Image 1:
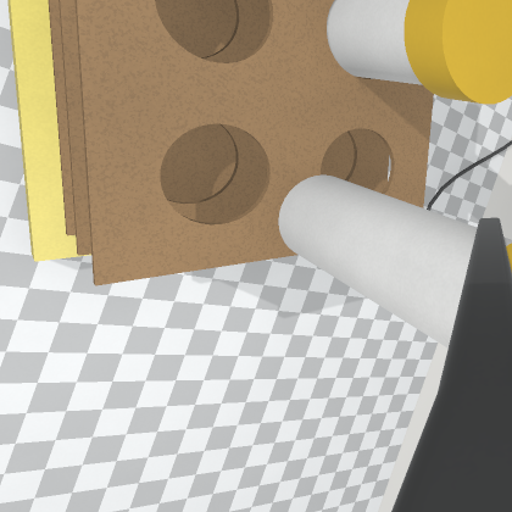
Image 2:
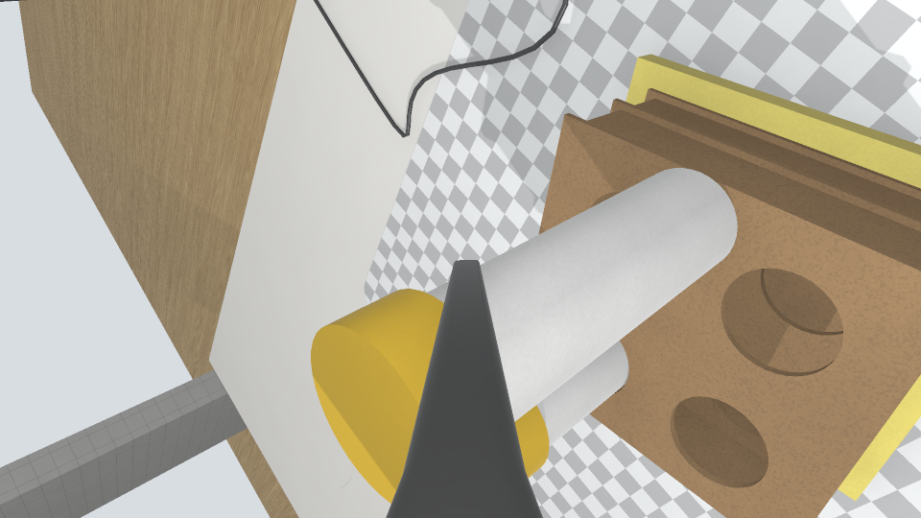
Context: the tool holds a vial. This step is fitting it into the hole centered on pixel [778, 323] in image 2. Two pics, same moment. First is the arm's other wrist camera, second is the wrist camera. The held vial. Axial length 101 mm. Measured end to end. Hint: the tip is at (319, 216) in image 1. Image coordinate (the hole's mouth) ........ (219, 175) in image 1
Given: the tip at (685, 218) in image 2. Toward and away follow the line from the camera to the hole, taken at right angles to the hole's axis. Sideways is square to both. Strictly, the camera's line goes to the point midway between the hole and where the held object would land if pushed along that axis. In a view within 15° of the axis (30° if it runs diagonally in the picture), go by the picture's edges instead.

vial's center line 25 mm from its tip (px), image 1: (360, 235)
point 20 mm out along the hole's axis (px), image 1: (247, 191)
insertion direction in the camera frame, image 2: [0.71, -0.32, 0.62]
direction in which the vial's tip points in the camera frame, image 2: [0.71, -0.34, 0.61]
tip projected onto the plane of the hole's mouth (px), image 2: (686, 218)
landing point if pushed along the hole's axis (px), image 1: (318, 215)
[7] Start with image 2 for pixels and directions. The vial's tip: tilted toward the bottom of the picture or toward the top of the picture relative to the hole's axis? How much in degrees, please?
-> up, 1 degree
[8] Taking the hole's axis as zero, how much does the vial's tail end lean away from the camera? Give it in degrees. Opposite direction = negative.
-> 1
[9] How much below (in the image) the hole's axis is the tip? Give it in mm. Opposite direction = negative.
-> -33.4
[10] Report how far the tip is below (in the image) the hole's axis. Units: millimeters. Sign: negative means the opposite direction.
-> -33.4
